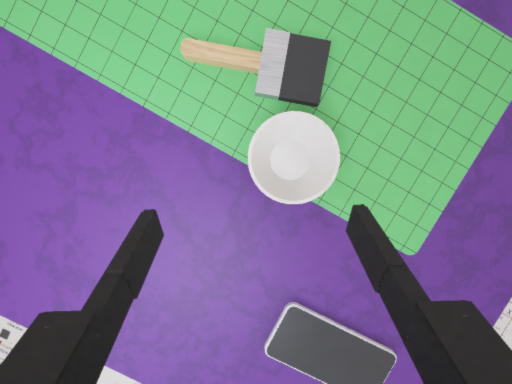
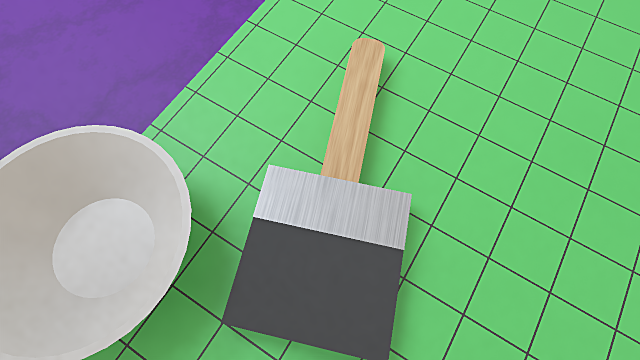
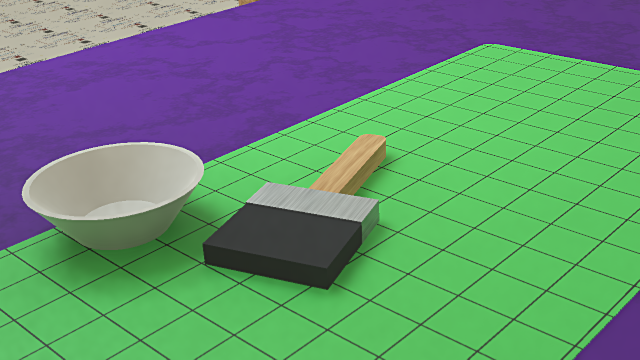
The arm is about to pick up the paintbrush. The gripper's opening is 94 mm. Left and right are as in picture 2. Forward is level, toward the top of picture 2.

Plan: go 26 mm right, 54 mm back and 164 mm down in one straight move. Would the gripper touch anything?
Yes.
